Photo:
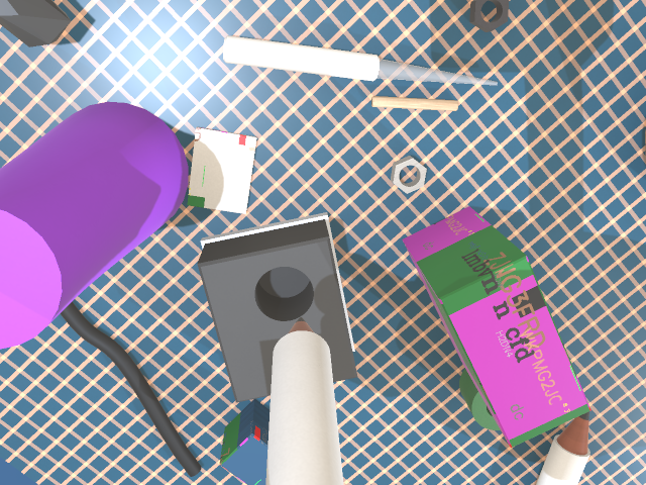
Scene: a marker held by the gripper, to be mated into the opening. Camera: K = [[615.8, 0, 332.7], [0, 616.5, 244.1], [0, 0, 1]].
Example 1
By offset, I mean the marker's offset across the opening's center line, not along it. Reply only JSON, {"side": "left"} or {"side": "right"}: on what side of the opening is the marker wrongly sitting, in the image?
{"side": "right"}
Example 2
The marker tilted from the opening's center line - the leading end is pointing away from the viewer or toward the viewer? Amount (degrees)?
4.8 deg toward
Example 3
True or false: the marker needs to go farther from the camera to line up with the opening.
True
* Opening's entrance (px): [284, 294]
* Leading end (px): [300, 319]
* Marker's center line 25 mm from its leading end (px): [301, 362]
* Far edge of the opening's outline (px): [285, 321]
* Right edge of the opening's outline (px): [313, 292]
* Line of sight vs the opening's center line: 22.5 deg
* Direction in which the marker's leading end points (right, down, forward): [-0.06, -0.39, 0.92]
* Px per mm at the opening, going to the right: 2.6
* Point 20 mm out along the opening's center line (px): [284, 316]
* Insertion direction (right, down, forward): [-0.08, -0.31, 0.95]
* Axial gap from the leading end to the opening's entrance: 35.3 mm
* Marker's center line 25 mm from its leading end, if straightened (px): [303, 356]
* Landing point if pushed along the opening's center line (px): [298, 280]
